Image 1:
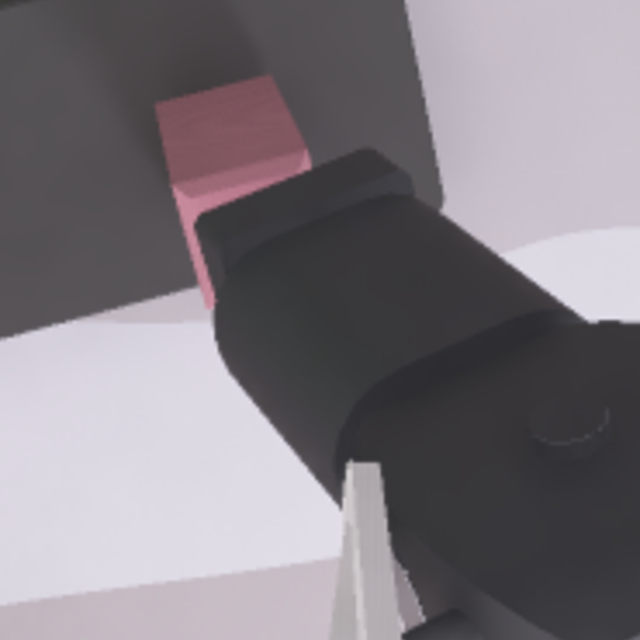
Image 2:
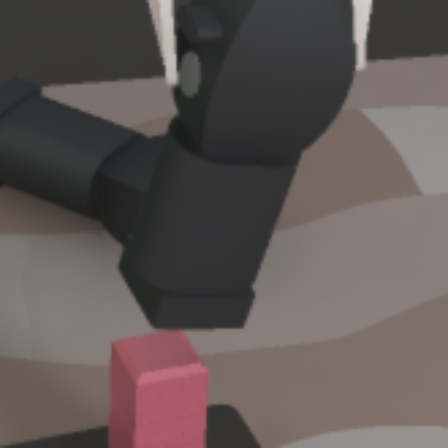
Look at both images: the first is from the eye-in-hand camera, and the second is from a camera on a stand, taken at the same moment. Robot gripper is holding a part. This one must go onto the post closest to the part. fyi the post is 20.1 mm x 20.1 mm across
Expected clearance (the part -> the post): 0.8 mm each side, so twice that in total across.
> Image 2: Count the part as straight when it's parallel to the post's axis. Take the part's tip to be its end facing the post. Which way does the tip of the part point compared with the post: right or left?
Left
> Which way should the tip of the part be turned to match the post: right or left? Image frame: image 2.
Right
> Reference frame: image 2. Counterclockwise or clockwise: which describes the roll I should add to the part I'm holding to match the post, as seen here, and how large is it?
Clockwise, 2.0°.
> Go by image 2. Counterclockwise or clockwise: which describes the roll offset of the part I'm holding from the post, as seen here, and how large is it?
Counterclockwise, 2.0°.
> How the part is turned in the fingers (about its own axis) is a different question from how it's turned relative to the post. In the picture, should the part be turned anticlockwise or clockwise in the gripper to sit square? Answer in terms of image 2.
clockwise
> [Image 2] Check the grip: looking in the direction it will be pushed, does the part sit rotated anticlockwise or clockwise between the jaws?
It sits rotated anticlockwise between the jaws.
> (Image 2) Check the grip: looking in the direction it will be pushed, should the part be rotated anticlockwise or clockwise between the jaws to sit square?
It should be rotated clockwise between the jaws.
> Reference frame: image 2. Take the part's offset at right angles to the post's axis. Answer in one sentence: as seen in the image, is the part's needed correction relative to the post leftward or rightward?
Its needed correction is leftward.
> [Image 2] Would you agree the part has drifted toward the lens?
No
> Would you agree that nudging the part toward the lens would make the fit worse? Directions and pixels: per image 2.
No
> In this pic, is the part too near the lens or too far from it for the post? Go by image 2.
Too far
